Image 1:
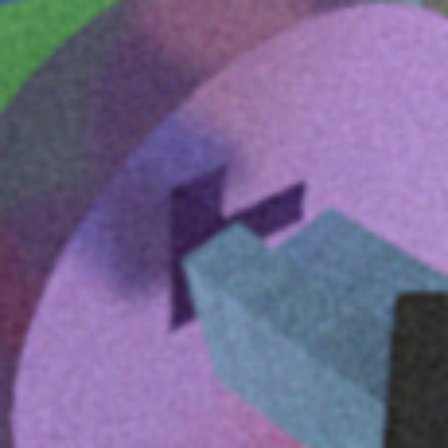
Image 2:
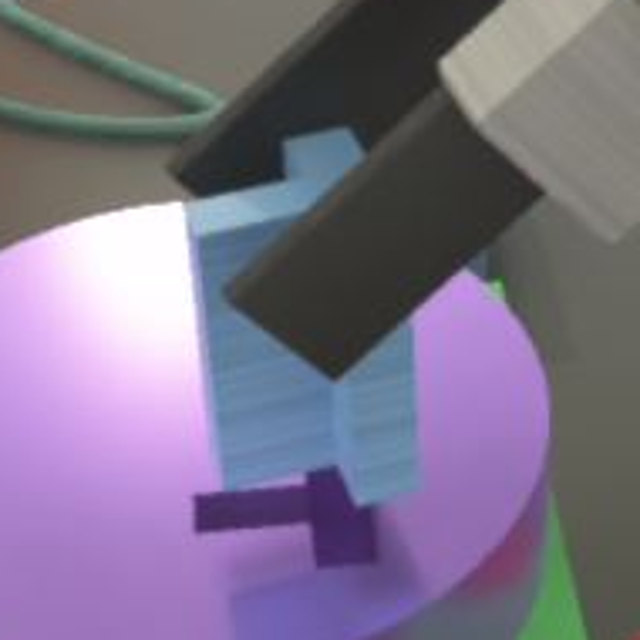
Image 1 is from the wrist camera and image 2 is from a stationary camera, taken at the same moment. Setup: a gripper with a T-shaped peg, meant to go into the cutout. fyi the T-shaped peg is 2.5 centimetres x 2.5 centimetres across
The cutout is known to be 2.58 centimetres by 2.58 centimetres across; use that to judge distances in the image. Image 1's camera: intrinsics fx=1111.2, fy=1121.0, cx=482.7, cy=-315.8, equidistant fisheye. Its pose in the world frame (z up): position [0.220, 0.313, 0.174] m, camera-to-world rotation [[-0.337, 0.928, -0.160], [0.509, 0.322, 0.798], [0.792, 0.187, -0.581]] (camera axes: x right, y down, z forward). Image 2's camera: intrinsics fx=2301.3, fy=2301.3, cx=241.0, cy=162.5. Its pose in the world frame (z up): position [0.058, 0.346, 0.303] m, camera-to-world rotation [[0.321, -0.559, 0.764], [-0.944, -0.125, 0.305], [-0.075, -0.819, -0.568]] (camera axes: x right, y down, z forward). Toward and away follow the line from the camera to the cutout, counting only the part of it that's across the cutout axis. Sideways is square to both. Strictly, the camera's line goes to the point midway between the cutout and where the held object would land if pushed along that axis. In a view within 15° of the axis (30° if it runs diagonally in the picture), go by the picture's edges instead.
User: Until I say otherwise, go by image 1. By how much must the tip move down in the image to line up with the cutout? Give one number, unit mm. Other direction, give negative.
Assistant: -2.3
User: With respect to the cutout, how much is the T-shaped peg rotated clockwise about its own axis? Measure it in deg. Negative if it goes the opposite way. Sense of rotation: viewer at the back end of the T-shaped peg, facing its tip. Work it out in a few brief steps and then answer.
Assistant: Across its tip, its midline runs from (200, 323) to (333, 223)
Matched to the cutout, that would run from (198, 308) to (333, 237)
So it's rolled about 13° counterclockwise
Answer: -13
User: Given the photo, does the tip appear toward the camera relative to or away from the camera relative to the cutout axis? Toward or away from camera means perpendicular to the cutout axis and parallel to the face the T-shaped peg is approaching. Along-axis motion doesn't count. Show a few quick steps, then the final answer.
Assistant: Image 1: tip at (269, 272), cutout at (240, 231)
Image 2: tip at (304, 454), cutout at (285, 505)
Let g be the gap along the axis, d the offset away from image 1's camera, and s the offset downward in image 1
s ≈ 2.3 mm
In image 1 it looks 6.3 mm out along the axis: 0.82 g + 0.58 d - 0.01 s = 6.3
In image 2 it looks 3.2 mm across the axis (right is positive): -0.67 d + 0.75 s = 3.2
Solving: g = 9.3 mm, d = -2.2 mm
Answer: toward
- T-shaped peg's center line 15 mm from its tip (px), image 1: (351, 328)
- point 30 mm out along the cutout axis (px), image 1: (401, 339)
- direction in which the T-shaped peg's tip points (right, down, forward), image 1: [-0.79, -0.19, 0.58]
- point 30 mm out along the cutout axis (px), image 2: (270, 339)
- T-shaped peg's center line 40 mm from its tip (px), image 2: (285, 220)
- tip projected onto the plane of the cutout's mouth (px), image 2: (308, 503)
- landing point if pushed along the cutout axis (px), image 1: (223, 239)
